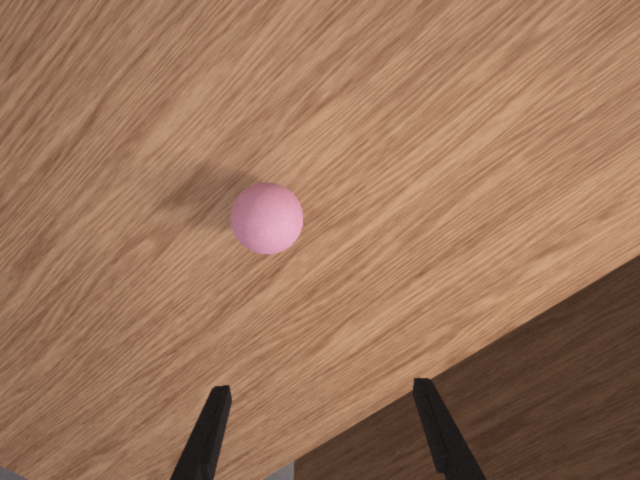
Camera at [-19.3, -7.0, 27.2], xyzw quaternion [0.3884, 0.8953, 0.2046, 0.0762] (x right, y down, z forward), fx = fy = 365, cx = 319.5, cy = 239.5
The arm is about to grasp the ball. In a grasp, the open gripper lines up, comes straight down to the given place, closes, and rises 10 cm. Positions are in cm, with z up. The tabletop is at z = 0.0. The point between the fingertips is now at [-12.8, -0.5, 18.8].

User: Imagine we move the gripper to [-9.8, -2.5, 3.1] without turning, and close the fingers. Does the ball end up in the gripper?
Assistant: Yes

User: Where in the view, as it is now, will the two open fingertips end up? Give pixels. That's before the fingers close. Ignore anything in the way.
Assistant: [226, 223] and [306, 220]
